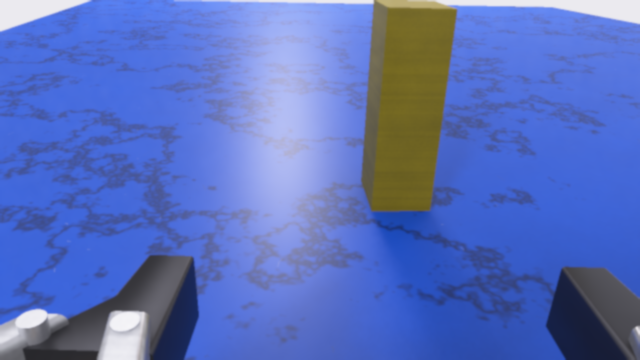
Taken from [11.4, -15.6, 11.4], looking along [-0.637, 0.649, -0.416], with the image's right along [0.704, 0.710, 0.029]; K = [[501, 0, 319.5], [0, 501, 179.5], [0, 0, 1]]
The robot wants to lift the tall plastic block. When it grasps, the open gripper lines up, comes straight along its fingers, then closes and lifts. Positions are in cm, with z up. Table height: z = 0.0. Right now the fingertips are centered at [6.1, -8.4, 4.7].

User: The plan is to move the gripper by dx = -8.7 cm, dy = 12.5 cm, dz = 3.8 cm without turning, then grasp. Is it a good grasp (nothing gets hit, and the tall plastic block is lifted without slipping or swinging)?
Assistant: Yes

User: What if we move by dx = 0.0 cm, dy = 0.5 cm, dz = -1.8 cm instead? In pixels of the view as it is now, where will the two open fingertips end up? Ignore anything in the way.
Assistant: [219, 343] and [544, 352]

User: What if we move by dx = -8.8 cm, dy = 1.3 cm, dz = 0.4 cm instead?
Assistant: [86, 145] and [312, 152]
